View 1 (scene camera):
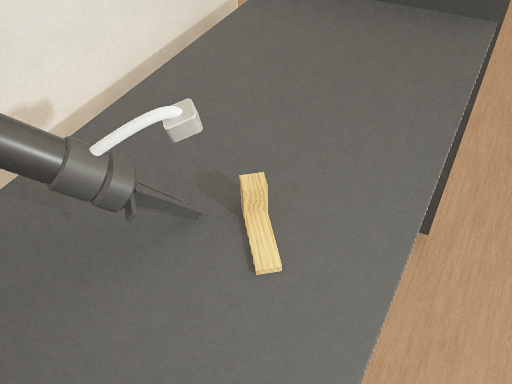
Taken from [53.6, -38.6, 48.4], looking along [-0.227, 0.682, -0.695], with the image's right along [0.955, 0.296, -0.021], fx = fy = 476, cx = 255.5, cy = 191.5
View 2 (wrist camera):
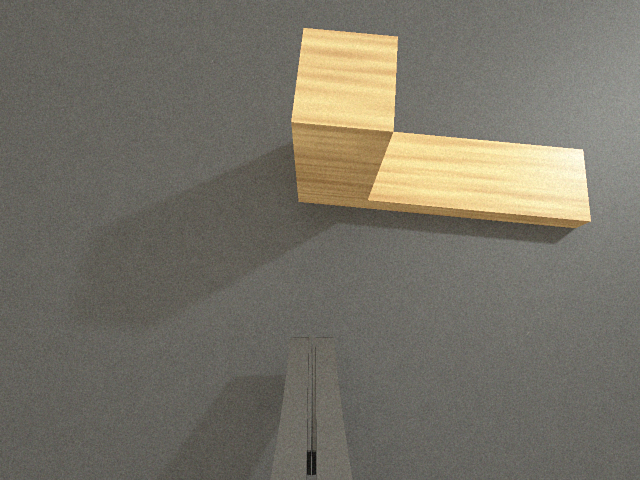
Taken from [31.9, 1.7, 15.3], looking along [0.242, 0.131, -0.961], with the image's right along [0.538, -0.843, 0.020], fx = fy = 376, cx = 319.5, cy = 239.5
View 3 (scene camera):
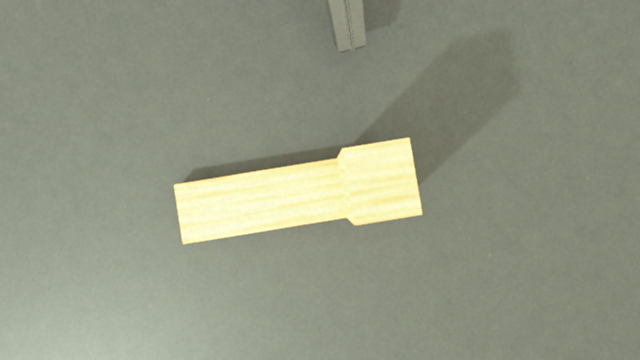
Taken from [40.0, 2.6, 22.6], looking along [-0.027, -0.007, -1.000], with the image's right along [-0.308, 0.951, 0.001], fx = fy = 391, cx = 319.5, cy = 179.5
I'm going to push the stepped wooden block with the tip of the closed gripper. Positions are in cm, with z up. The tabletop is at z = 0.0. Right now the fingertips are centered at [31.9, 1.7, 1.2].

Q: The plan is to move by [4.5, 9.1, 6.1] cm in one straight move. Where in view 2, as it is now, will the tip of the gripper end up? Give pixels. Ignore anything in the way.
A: [116, 6]

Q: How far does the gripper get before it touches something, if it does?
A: All the way
